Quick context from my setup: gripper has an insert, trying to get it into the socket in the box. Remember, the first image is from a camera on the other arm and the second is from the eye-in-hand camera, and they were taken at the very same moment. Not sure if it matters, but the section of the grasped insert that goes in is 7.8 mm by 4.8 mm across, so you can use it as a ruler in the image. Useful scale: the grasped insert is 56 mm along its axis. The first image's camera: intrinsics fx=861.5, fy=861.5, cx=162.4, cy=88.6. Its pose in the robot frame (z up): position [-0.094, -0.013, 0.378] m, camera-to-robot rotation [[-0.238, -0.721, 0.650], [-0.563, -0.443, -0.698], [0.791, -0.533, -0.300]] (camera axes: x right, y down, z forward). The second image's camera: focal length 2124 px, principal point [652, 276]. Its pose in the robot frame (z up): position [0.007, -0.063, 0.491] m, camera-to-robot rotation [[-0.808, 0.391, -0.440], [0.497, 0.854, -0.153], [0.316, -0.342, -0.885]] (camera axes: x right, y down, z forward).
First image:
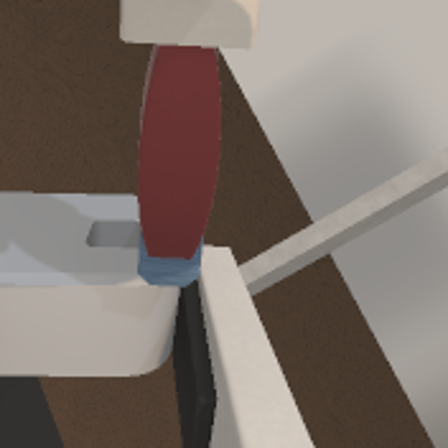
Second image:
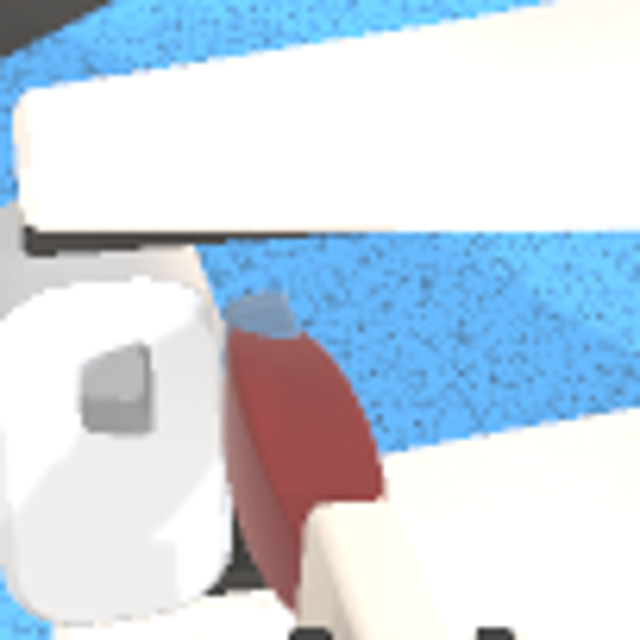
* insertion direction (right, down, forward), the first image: [-0.09, 0.85, 0.51]

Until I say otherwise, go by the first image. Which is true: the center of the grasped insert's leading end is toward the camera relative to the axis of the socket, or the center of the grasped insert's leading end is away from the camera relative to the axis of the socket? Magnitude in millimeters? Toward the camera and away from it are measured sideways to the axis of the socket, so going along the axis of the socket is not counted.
toward, 9.4 mm

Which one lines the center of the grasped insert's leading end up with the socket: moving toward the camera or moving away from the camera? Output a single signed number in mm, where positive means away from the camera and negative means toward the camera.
+9.4
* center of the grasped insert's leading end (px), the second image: [246, 320]
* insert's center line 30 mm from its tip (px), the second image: [329, 542]
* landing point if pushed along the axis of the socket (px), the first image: [166, 286]

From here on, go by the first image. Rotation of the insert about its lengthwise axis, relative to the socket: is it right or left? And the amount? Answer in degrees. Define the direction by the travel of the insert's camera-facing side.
left, 5 degrees
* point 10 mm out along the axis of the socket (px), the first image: [121, 175]
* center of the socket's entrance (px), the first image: [117, 233]

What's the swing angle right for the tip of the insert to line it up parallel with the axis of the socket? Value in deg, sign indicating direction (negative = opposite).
-2
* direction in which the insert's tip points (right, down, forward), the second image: [-0.34, -0.48, 0.81]
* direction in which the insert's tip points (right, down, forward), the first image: [-0.06, 0.86, 0.51]
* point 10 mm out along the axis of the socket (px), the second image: [134, 459]
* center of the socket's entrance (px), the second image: [116, 393]
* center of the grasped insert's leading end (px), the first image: [167, 277]
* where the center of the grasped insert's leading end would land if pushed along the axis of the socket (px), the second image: [243, 311]

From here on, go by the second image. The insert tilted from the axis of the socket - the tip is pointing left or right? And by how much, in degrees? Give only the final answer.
0 degrees
